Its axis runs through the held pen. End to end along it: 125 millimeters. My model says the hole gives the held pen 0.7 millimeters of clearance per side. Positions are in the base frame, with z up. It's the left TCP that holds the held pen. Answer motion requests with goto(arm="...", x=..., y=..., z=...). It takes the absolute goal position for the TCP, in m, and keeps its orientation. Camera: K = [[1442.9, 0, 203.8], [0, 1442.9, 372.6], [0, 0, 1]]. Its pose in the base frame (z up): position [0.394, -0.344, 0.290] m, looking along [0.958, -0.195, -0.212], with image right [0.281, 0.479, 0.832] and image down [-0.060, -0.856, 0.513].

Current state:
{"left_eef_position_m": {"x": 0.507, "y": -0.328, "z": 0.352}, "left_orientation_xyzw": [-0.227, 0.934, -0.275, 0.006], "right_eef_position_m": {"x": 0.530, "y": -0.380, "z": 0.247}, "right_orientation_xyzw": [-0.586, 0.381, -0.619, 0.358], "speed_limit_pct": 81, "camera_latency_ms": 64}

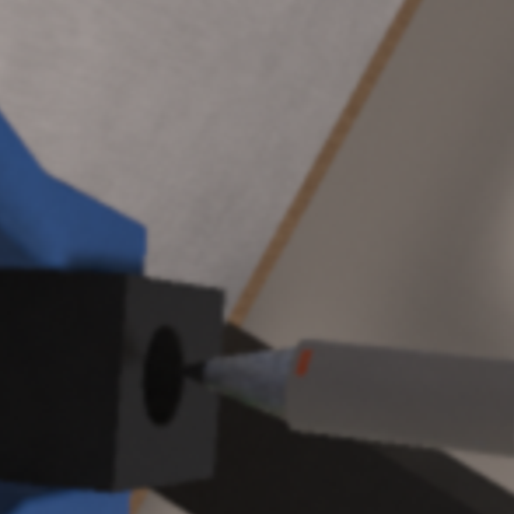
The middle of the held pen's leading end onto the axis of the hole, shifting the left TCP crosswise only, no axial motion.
goto(arm="left", x=0.510, y=-0.329, z=0.353)
